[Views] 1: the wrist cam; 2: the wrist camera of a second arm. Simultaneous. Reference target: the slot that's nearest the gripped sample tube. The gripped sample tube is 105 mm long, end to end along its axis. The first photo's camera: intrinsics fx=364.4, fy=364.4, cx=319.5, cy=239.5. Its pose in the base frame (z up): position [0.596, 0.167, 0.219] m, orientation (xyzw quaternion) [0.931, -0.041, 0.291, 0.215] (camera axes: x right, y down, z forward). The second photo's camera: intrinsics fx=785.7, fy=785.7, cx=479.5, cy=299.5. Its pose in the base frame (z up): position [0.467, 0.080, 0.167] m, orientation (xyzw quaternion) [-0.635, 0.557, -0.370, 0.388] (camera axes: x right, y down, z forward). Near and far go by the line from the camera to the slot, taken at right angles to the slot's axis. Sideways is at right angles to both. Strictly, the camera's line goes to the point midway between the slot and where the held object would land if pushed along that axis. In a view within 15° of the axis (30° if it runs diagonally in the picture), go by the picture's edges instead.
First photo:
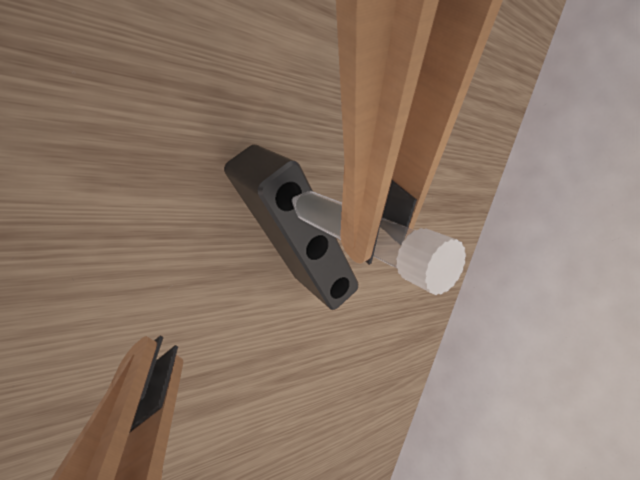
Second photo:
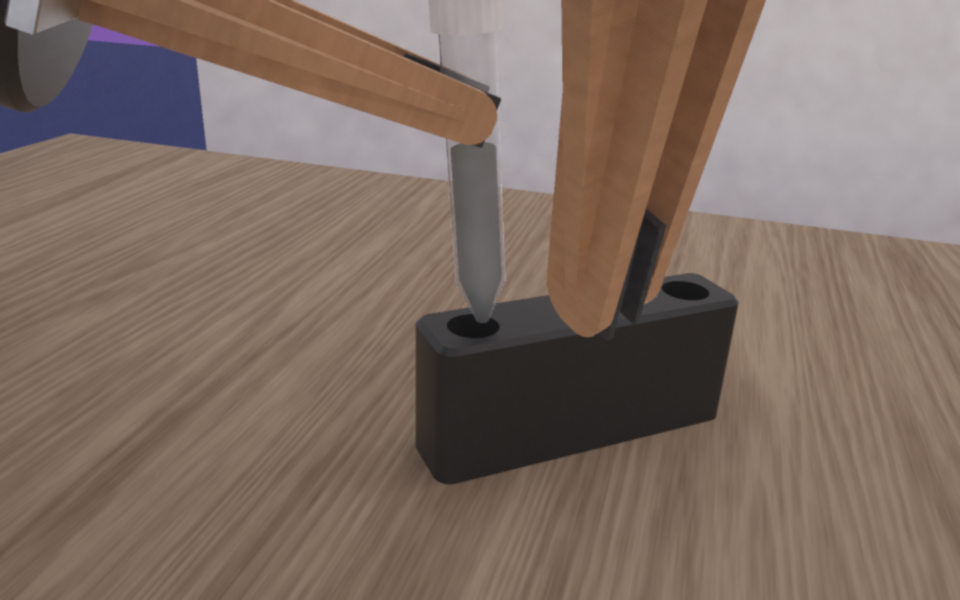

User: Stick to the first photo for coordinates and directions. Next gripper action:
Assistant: Swing the gripped sample tube's rear end 3° toward the bottom of the picture and 4° further from the camera, pivoting on its tip. Move the gripped sample tube 4.8 mm nearer to the camera. Then slide it straight in.
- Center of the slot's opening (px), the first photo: [288, 196]
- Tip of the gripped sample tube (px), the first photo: [295, 200]
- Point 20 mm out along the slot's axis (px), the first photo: [308, 207]
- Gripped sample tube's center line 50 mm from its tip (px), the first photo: [348, 224]
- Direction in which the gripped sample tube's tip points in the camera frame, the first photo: [-0.54, -0.30, 0.78]
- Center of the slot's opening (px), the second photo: [473, 325]
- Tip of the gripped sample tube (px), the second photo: [482, 320]
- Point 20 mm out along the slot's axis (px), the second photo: [475, 269]
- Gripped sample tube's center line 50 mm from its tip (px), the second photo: [474, 173]
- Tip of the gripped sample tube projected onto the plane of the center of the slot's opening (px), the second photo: [482, 320]
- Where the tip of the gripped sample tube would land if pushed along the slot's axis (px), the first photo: [295, 200]
